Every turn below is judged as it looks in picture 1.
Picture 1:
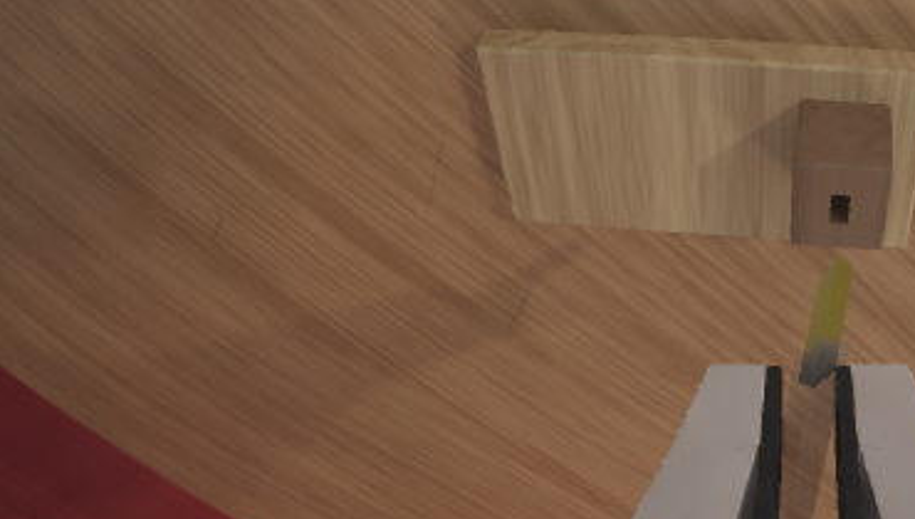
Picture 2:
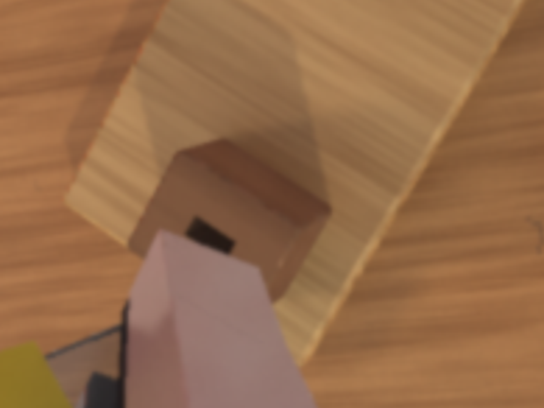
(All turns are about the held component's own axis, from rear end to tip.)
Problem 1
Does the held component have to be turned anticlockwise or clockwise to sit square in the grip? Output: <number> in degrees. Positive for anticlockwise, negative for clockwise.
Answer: 27
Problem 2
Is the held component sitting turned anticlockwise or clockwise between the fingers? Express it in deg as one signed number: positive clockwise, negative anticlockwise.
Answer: 27
